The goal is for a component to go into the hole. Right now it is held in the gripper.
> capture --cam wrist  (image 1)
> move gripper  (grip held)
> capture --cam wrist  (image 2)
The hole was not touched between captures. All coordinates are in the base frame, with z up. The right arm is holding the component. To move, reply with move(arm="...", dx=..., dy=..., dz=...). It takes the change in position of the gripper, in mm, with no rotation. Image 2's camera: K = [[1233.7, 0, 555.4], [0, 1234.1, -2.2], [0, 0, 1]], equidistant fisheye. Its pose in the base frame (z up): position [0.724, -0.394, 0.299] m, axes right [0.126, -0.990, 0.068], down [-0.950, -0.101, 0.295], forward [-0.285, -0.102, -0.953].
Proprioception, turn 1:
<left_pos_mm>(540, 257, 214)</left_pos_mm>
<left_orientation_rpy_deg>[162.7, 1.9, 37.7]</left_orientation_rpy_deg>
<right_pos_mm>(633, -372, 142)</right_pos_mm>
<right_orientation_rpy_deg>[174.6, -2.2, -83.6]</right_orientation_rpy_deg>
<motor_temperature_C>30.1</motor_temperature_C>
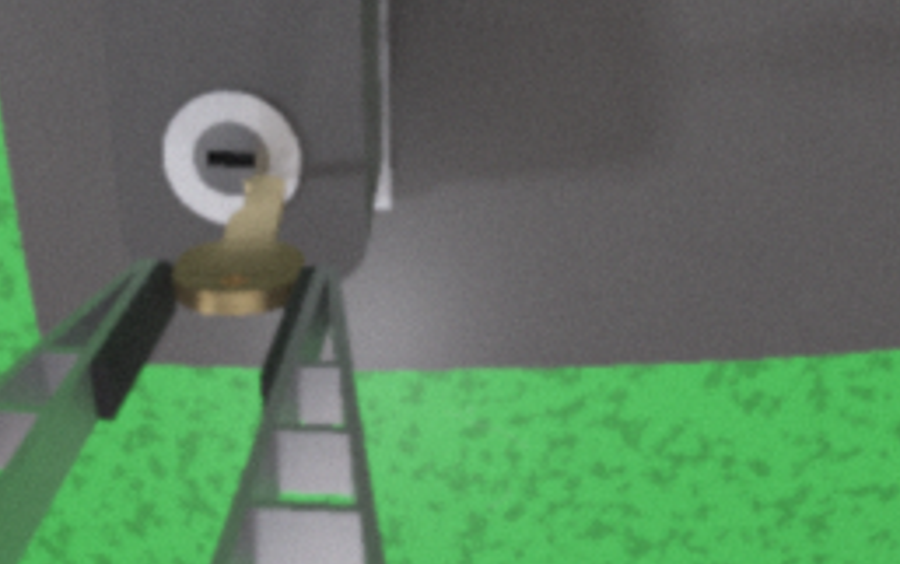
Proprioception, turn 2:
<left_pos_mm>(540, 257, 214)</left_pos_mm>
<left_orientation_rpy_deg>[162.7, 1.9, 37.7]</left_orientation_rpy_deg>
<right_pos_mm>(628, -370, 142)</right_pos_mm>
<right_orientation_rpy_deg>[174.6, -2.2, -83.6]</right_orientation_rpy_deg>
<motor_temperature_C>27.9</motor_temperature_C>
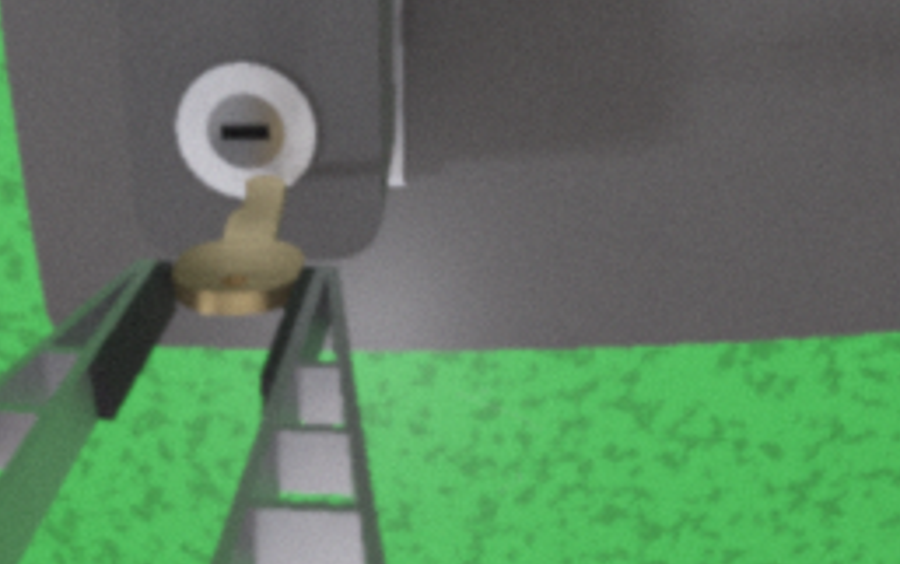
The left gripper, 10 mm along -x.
move(arm="left", dx=-10, dy=0, dz=0)

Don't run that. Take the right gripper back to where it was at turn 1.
move(arm="right", dx=5, dy=-2, dz=0)
